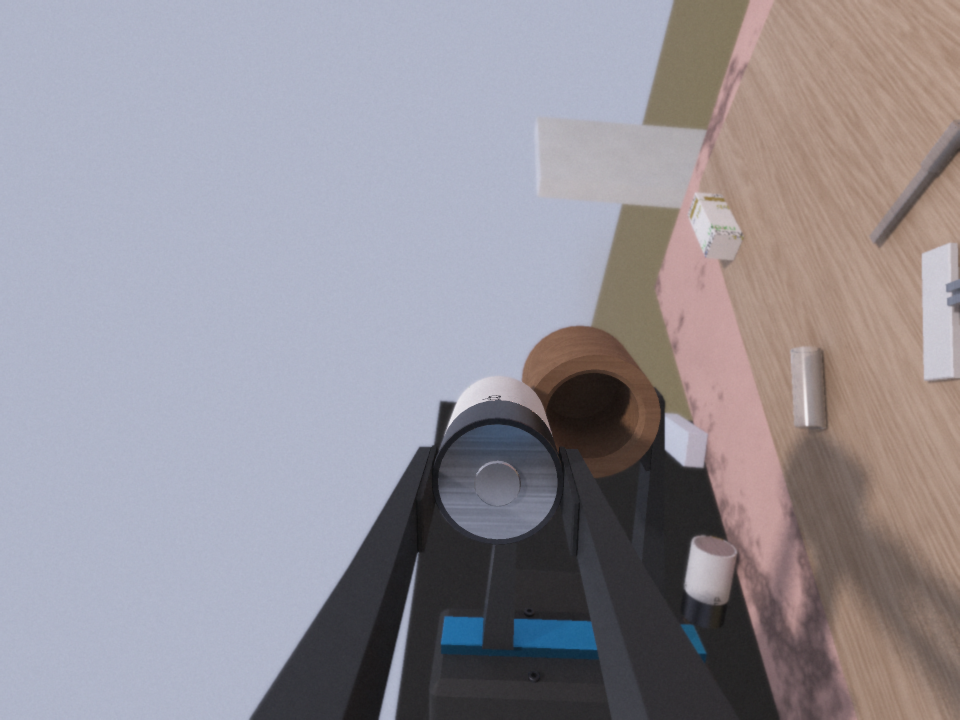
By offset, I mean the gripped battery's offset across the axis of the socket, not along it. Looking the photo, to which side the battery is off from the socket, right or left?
Left
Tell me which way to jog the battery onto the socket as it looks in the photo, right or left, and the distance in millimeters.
Right, 33 millimeters
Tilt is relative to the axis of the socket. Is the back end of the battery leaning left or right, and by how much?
Right, 2°
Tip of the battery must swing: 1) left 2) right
2
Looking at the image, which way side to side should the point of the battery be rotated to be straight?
Right
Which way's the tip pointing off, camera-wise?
Away from the camera.
